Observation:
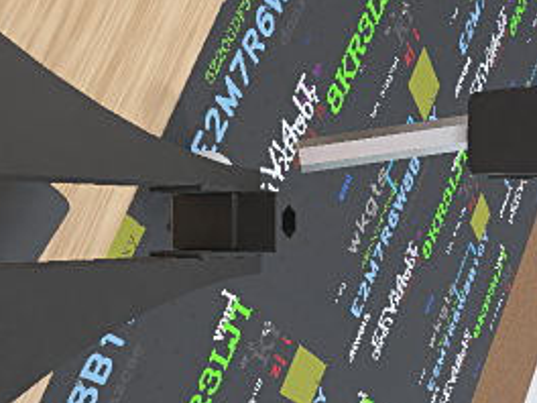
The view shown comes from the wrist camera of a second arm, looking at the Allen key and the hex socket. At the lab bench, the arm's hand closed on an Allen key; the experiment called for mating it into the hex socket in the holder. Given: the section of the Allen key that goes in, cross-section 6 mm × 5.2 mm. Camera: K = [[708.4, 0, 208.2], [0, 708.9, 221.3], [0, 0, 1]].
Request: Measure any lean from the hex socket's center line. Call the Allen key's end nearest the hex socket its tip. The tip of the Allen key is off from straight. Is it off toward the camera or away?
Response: toward
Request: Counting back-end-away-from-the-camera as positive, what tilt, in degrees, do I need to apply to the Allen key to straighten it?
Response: -24 degrees
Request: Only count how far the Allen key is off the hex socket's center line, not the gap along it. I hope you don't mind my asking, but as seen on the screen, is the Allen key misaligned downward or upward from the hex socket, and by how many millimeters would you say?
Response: Upward, 11.9 mm
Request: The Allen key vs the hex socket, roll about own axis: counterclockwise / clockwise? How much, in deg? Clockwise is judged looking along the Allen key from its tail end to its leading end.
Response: Hard to tell from this view: probably between 7° clockwise and 23° counterclockwise. I'd look again from closer, or from another side.
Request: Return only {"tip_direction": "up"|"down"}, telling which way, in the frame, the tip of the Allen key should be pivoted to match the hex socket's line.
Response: {"tip_direction": "up"}
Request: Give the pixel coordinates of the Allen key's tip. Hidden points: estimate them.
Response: [298, 156]
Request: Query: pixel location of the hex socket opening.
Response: [289, 221]
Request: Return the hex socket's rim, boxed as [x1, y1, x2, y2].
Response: [282, 205, 296, 238]
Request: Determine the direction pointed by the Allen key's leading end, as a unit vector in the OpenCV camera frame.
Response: [-0.98, 0.13, 0.17]
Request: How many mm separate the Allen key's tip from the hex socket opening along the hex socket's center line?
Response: 1.9 mm
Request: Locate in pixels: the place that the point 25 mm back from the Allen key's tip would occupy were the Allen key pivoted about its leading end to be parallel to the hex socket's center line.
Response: [435, 149]
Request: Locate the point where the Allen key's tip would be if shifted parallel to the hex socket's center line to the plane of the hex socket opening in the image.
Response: [288, 157]
